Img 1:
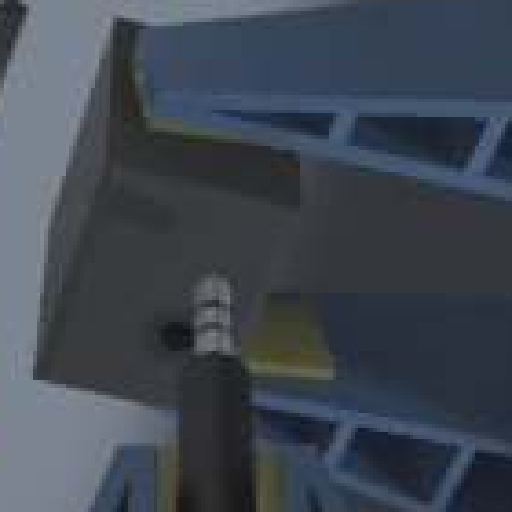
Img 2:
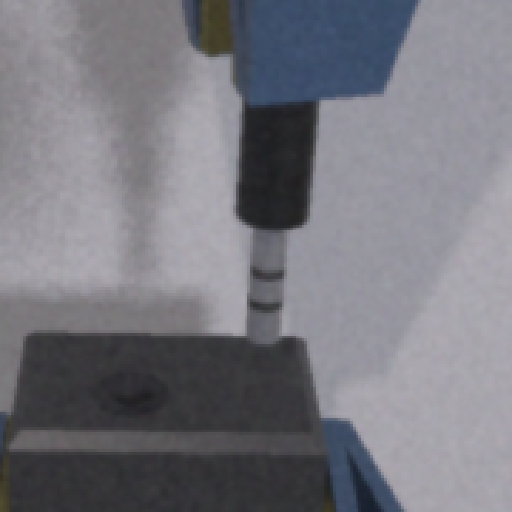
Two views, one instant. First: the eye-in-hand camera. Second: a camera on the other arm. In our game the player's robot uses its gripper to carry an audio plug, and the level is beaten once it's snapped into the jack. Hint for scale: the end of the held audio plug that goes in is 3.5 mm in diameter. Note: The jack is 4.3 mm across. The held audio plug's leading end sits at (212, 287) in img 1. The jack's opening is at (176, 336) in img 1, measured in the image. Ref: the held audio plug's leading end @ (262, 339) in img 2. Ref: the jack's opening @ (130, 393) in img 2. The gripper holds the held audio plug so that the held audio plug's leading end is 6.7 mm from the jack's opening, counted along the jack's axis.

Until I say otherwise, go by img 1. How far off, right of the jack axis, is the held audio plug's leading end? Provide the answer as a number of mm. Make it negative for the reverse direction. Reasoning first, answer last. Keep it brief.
Tip at (212, 287), jack at (176, 336)
Gap along the axis ≈ 6.7 mm
Pushed straight in, it lands at (211, 246)
Its miss has a component of 35.4 px right
Scale that way ≈ 9.31 px/mm
Offset = 35.4 / 9.31 = 3.8 mm
Answer: 3.8
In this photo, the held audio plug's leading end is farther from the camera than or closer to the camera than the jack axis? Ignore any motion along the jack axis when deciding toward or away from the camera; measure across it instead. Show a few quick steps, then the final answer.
Img 1: tip at (212, 287), jack at (176, 336)
Img 2: tip at (262, 339), jack at (130, 393)
Let g be the gap along the axis, d the offset away from img 1's camera, and s the offset to the right in img 1
s ≈ 3.8 mm
In img 1 it looks -5.1 mm out along the axis: 0.66 g + 0.75 d - 0.01 s = -5.1
In img 2 it looks 5.6 mm out along the axis: 0.83 g - 0.16 d - 0.53 s = 5.6
Solving: g = 6.7 mm, d = -12.7 mm
Answer: closer
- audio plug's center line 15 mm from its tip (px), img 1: (214, 386)
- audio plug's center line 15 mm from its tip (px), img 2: (272, 204)
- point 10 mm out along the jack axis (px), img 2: (131, 309)
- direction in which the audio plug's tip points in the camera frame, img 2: [-0.03, 0.88, 0.47]
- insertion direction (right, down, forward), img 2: [-0.02, 0.88, 0.47]
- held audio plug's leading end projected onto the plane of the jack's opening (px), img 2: (258, 395)
